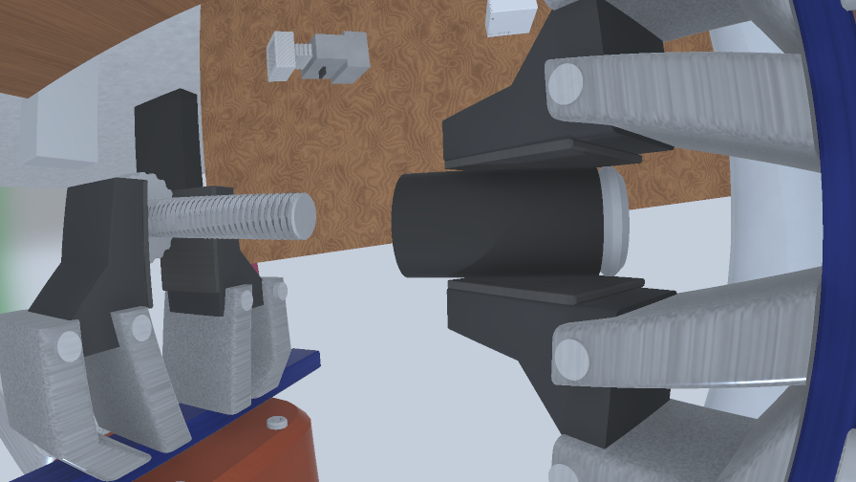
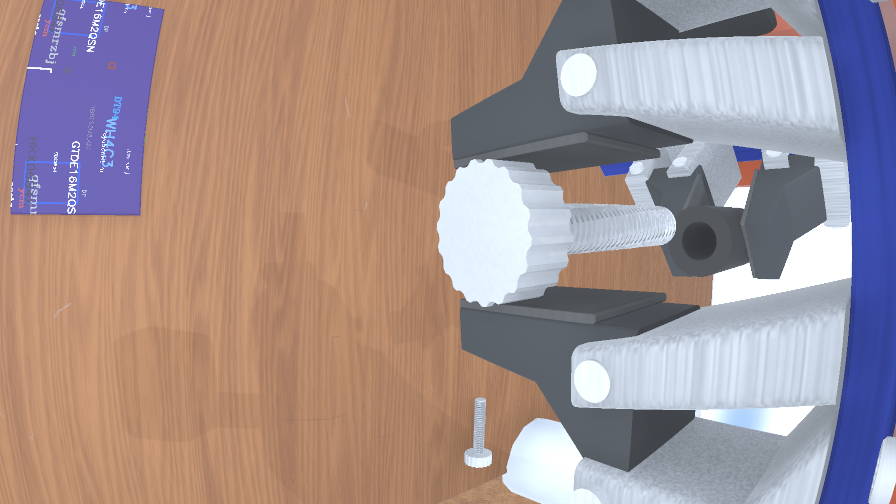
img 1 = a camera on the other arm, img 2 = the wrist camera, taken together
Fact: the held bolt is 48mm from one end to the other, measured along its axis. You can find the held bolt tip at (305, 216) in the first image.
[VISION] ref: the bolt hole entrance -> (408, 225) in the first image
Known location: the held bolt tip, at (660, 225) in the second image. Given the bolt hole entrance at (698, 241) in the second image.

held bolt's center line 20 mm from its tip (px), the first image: (214, 217)
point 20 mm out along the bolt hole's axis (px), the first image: (298, 229)
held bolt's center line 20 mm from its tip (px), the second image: (604, 227)
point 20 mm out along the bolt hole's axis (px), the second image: (661, 245)
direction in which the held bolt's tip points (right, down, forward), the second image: [0.80, -0.06, 0.59]
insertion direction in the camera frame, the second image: [0.78, -0.06, 0.62]
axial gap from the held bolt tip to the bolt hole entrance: 16.2 mm
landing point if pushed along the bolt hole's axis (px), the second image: (690, 224)
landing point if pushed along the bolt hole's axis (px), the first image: (400, 212)
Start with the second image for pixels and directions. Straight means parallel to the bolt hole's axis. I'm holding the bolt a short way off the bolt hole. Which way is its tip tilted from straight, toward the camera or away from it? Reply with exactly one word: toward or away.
toward
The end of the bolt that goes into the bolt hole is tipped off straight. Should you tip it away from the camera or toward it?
away
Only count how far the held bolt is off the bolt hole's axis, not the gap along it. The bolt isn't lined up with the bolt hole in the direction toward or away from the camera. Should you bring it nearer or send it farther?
Nearer
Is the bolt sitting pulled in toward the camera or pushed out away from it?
Pushed out away from the camera, 1.9 mm.
